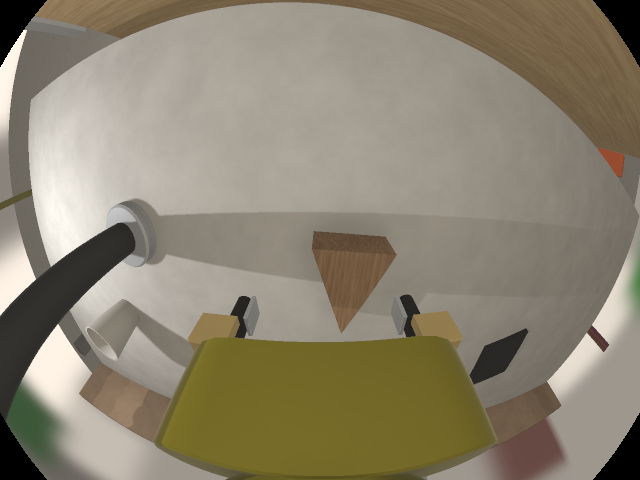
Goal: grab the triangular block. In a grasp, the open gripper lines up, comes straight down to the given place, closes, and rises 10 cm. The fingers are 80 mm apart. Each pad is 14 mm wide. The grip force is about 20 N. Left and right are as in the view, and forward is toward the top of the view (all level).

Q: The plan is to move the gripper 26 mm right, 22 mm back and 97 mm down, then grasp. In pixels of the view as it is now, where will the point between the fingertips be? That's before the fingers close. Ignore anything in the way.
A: (350, 259)

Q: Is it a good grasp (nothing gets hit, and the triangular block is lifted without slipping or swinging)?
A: Yes.
